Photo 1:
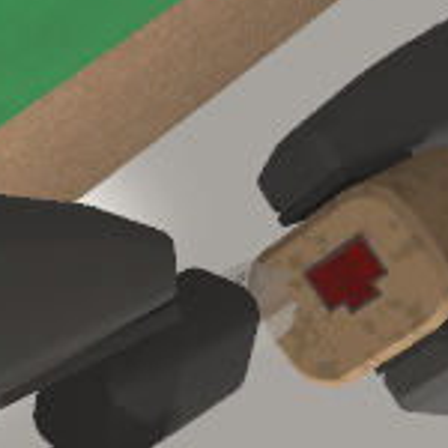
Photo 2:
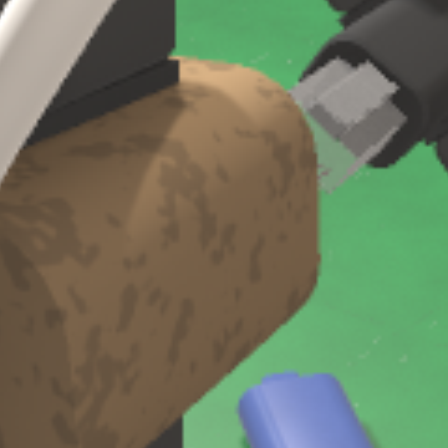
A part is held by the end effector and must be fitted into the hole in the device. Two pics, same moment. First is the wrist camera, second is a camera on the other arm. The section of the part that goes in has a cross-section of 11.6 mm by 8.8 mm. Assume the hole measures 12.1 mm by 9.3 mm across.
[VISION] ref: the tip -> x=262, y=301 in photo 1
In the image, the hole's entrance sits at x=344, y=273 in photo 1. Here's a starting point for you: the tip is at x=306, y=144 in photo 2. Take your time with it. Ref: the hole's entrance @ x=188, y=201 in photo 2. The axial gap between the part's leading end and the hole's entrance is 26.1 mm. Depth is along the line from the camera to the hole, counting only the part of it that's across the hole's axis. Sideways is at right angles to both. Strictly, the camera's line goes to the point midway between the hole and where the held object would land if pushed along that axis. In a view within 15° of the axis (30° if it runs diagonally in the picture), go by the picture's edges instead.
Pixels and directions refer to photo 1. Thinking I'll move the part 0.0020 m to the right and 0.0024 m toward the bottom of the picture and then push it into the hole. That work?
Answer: No. Turn the part 37° clockwise, as seen from its rear end. Then make that move, and slide it straight in.
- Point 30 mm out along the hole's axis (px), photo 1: x=261, y=326
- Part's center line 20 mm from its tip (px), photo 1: x=192, y=341
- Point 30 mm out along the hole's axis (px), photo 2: x=320, y=108
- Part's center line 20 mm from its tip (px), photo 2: x=376, y=91
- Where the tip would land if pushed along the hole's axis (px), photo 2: x=189, y=229
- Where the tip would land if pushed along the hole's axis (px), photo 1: x=334, y=258
